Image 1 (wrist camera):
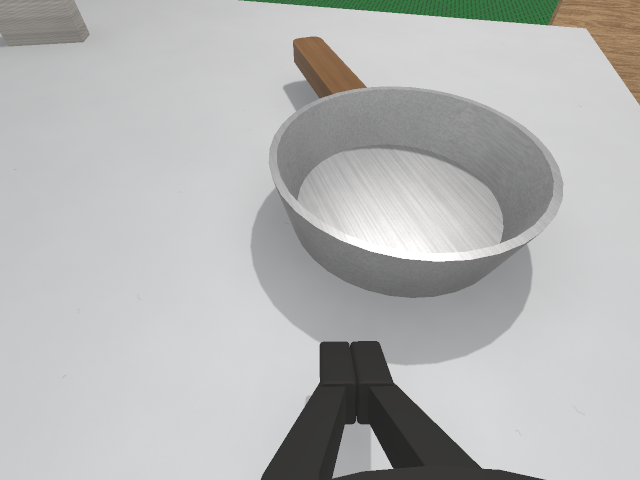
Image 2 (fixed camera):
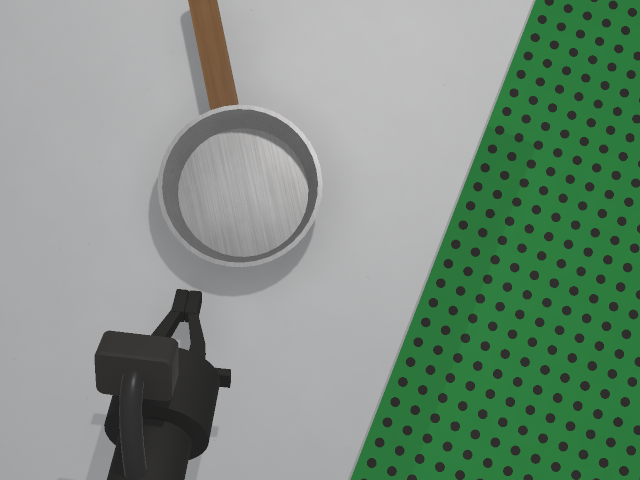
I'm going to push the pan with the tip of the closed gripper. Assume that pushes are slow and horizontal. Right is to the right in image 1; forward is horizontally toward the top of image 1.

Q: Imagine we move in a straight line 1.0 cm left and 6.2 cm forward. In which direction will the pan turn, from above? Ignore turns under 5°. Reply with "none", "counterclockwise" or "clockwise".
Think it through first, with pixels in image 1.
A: The push goes from (349, 359) to (320, 222).
In image 1, it goes mostly up.
The center of mass is at (392, 178).
The push's line passes left of the center of mass.
Pushing up, left of the center of mass, turns it clockwise.
Answer: clockwise
